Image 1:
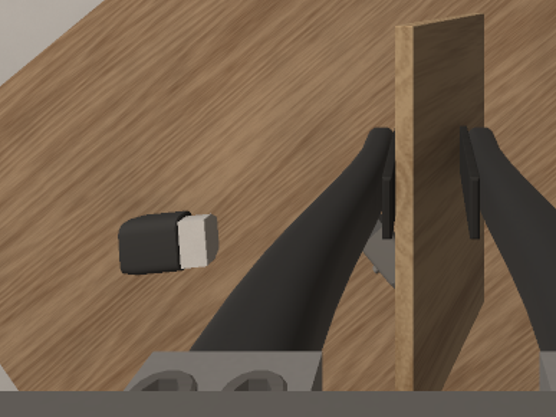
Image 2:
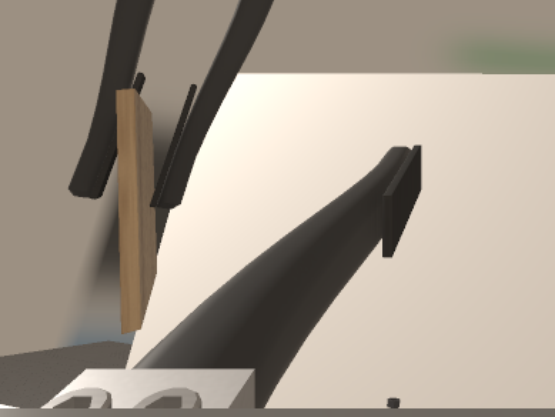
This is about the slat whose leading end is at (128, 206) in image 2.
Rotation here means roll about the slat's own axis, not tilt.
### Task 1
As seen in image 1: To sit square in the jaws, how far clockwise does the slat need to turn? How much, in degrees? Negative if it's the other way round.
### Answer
-19

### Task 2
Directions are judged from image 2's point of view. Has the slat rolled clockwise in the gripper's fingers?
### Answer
no

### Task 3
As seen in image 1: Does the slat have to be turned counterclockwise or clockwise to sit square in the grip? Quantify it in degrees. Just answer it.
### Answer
19° counterclockwise
